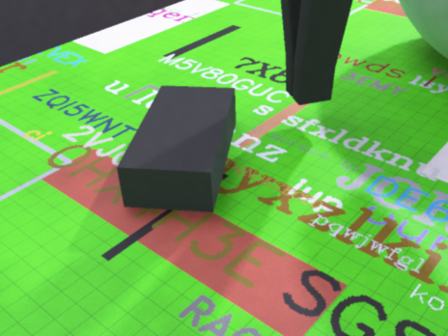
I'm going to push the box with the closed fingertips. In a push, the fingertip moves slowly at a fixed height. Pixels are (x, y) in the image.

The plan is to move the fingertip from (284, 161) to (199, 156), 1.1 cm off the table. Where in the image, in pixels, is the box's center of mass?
(184, 141)

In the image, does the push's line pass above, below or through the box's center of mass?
Below it

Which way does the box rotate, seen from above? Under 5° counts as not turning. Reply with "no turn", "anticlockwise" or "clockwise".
clockwise
